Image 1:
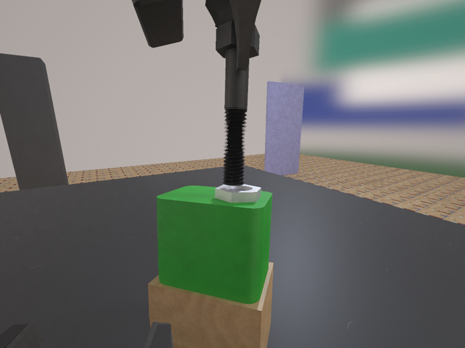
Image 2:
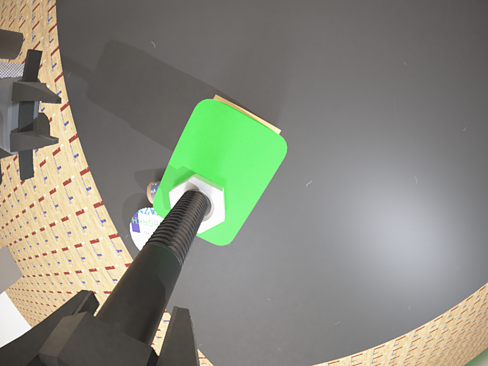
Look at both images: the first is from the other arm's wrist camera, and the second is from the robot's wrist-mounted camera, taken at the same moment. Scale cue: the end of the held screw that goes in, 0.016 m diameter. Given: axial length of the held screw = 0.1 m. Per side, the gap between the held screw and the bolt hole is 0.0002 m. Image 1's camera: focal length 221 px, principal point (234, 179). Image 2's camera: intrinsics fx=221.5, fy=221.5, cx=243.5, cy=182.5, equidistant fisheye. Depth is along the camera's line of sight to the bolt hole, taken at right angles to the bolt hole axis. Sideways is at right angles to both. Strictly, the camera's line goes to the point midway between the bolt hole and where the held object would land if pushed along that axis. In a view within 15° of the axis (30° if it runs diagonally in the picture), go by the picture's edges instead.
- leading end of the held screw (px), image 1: (233, 183)
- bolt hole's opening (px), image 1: (238, 188)
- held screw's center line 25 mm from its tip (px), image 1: (234, 148)
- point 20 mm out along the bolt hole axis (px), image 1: (239, 160)
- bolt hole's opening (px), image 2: (196, 206)
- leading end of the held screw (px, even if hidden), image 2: (194, 202)
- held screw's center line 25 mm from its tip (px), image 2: (181, 225)
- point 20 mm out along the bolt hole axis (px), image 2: (188, 224)
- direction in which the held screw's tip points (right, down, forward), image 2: [0.04, -0.32, 0.95]
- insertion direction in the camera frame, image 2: [0.00, -0.32, 0.95]
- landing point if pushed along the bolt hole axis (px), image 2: (195, 200)
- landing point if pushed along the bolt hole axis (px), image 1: (233, 188)

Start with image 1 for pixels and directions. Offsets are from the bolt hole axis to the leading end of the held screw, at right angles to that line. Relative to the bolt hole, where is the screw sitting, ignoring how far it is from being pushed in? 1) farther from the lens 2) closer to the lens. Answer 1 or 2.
2

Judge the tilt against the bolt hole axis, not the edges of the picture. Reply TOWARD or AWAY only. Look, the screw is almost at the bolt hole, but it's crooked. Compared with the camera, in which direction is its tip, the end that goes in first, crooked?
AWAY

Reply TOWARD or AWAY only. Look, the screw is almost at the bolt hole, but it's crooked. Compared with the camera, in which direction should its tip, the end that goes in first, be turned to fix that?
TOWARD

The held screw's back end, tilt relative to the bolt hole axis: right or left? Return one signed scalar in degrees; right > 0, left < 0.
0.4

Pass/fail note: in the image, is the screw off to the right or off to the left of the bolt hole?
Off to the left

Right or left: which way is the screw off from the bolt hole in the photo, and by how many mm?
Left, 4 mm

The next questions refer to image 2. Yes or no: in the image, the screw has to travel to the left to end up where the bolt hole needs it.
No

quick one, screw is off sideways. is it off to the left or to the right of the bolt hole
to the left
